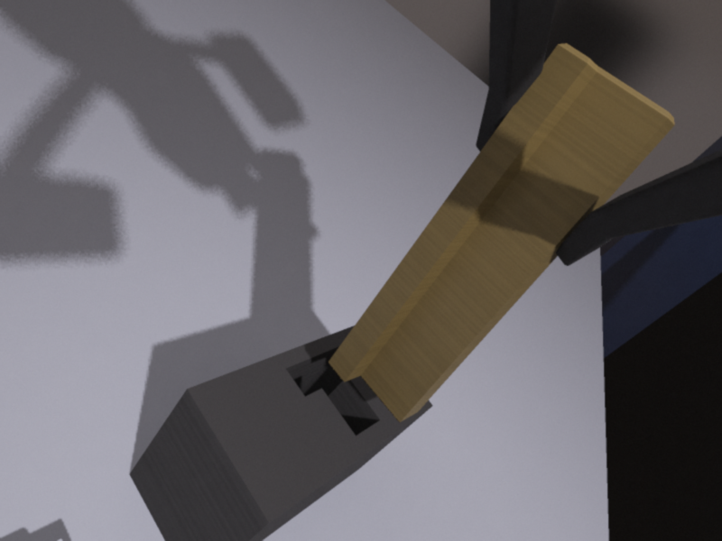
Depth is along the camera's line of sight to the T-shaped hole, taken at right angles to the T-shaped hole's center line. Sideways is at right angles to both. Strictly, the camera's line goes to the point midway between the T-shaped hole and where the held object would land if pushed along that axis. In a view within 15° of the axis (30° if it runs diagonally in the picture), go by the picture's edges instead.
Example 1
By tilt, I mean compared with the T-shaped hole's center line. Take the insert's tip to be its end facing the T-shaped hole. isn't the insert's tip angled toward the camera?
yes

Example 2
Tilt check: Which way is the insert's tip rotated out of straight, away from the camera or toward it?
The tip is rotated 4° toward the camera.

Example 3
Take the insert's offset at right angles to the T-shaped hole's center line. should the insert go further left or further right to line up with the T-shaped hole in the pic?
further left

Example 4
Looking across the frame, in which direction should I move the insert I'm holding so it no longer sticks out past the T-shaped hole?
To the left.

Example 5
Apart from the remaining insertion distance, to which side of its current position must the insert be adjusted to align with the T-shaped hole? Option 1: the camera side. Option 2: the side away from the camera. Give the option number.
2

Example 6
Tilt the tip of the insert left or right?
Left

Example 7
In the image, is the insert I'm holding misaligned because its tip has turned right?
Yes

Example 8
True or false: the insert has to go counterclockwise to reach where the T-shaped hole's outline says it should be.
True.

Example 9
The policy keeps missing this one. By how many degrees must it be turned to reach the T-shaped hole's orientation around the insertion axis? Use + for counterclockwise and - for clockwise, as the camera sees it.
2°

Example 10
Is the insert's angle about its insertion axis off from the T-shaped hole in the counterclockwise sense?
No.
